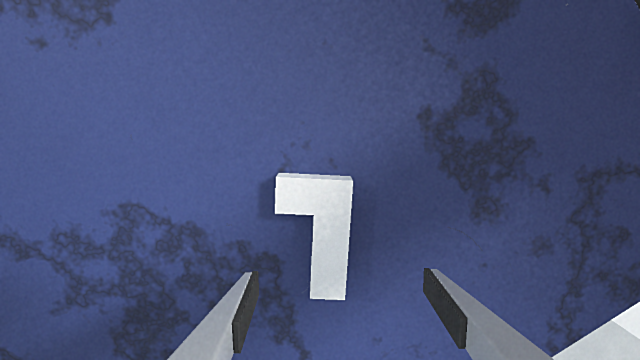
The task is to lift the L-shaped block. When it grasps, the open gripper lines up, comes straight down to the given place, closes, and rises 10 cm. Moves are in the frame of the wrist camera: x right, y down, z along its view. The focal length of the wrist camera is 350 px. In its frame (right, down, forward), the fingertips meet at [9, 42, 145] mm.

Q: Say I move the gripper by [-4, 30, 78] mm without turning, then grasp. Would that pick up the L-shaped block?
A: Yes.

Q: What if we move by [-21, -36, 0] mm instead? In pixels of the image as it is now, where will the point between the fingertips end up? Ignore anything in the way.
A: [291, 193]

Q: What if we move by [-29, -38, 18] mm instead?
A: [276, 188]

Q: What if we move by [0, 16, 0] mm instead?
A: [341, 318]
